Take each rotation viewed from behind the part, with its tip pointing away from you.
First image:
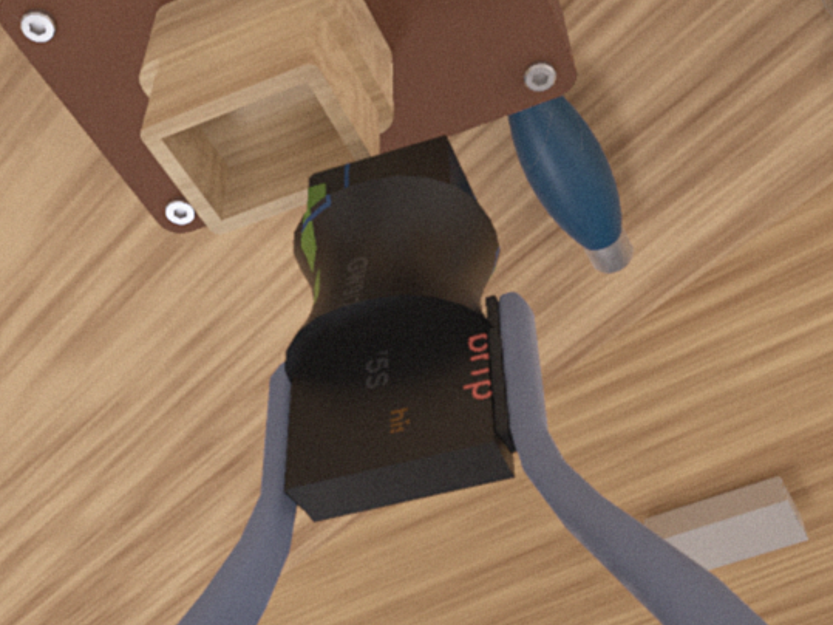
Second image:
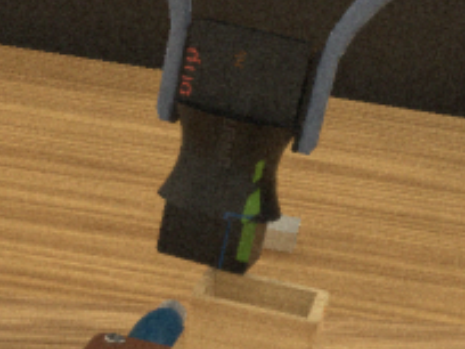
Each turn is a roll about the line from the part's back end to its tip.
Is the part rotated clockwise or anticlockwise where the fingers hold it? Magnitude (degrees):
4° clockwise
